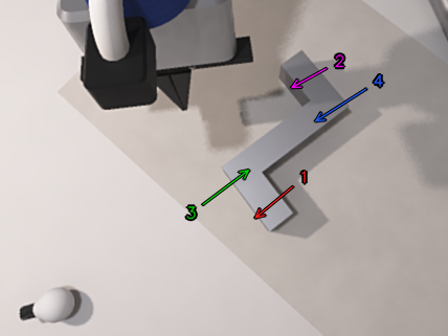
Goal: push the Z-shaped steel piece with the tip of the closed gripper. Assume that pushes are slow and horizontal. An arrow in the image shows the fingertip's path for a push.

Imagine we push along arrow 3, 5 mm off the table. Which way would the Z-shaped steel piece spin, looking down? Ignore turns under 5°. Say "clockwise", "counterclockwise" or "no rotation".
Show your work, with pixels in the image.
The push goes from (202, 204) to (248, 170).
In the image, it goes mostly right.
The center of mass is at (285, 139).
The push's line passes through the center of mass.
Pushing right, through the center of mass, slides it with almost no turn.
Answer: no rotation
